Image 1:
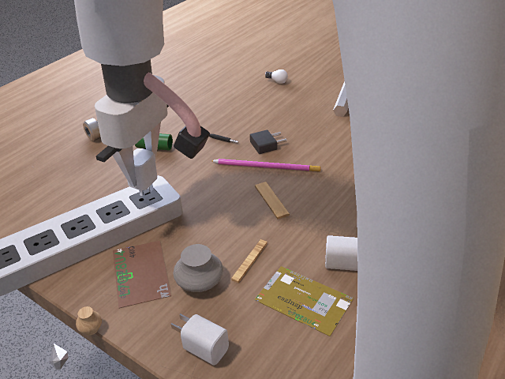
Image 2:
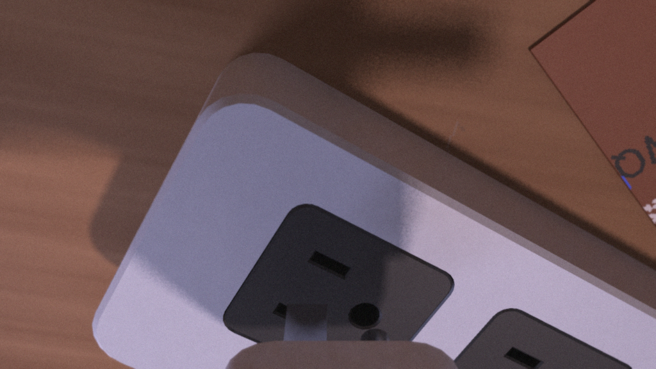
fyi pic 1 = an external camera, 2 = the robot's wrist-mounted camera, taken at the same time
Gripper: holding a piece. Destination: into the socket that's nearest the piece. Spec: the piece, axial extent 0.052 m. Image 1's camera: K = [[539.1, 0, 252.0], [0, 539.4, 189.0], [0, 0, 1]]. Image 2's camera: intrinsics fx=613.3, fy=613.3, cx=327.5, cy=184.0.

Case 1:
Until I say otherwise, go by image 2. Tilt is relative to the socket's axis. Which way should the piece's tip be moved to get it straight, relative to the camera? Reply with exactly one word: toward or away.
toward
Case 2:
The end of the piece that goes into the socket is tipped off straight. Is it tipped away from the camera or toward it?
away
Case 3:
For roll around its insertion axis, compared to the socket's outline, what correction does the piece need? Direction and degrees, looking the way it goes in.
Clockwise 31°
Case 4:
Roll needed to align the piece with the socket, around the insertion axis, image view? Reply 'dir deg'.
cw 31
